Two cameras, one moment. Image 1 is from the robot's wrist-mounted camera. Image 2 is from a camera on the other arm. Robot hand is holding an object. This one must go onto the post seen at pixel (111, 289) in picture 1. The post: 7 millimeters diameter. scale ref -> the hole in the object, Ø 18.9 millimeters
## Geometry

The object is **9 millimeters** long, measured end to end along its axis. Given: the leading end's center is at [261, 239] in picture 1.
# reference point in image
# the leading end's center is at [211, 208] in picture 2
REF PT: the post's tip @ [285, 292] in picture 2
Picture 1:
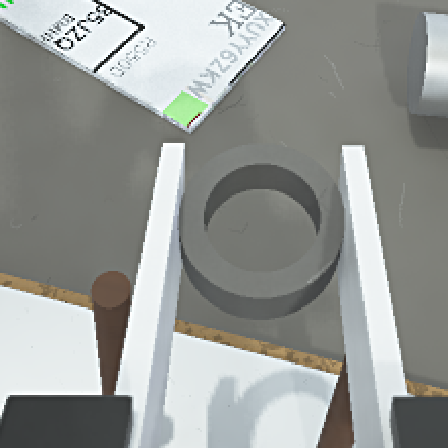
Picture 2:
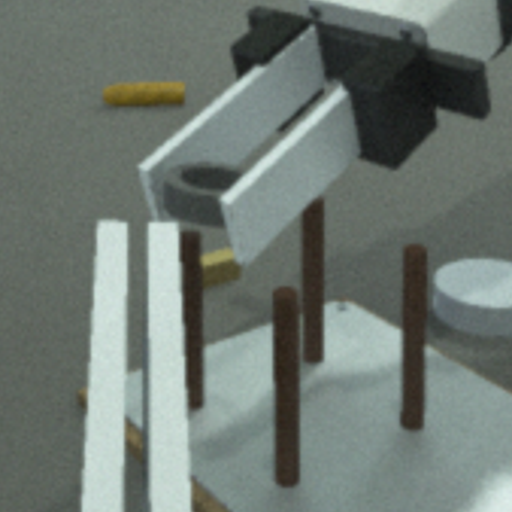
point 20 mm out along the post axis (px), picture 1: [106, 229]
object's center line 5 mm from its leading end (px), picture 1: [261, 225]
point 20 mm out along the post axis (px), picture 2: [285, 221]
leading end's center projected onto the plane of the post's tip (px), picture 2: [212, 266]
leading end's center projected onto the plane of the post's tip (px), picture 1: [253, 289]
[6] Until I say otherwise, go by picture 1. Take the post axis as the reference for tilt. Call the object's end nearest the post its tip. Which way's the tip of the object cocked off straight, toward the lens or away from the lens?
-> Away
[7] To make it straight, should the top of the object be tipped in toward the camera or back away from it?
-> It should be tipped 4 degrees back away from the camera.
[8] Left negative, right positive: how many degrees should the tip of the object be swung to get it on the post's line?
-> -3°
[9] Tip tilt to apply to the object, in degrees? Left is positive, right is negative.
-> +3°
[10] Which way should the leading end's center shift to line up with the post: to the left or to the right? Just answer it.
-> left
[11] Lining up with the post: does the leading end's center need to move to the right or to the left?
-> left
